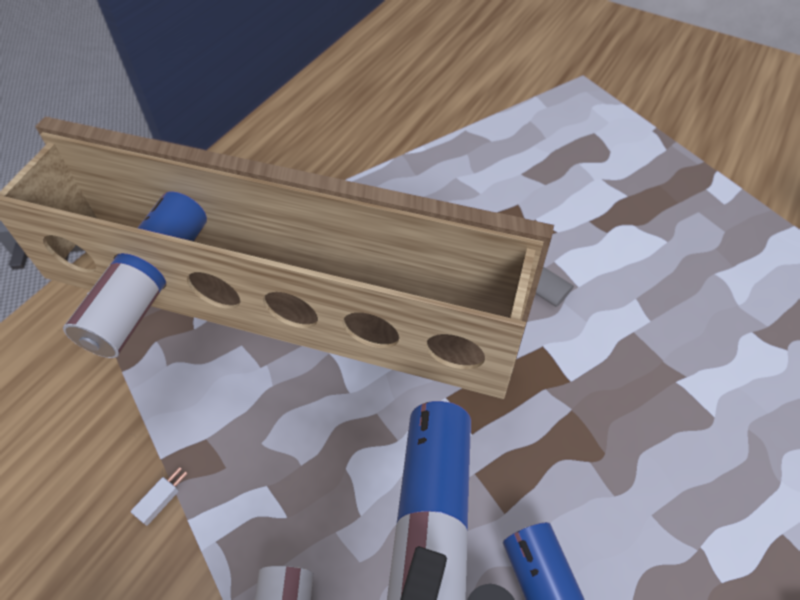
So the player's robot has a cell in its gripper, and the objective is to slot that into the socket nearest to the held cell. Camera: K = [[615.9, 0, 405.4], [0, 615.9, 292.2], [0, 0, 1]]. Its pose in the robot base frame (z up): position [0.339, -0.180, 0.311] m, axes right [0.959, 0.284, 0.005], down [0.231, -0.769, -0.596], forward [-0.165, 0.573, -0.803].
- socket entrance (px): (455, 352)
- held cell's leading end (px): (440, 420)
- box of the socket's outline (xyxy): [425, 334, 485, 369]
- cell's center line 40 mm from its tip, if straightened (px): (407, 536)
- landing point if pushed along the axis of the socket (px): (457, 358)

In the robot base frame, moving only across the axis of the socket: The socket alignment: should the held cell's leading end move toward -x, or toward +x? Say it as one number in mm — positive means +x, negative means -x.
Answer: -1.3

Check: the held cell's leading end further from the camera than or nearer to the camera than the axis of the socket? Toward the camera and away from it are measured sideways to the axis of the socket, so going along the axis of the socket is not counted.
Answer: further

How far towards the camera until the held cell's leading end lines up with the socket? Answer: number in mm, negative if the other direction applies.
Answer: +3.8

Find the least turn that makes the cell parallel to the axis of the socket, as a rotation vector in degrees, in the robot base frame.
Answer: [13, 0, -10]

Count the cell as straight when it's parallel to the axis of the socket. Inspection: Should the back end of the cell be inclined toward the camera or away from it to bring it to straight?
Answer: The back end should be inclined 14.0° away from the camera.

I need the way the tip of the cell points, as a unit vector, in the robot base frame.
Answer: [-0.17, 0.96, -0.23]
